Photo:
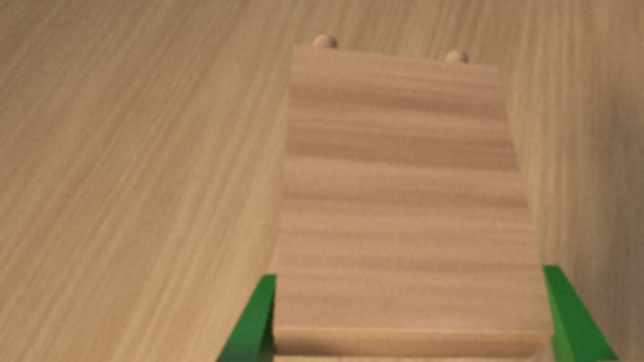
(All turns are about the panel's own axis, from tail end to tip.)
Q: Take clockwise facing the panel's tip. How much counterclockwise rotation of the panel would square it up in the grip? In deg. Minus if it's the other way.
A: -12

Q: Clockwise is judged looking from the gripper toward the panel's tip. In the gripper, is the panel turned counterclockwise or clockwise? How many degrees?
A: clockwise, 12 degrees

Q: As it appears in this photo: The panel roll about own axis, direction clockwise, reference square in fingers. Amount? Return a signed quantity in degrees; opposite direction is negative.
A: 12
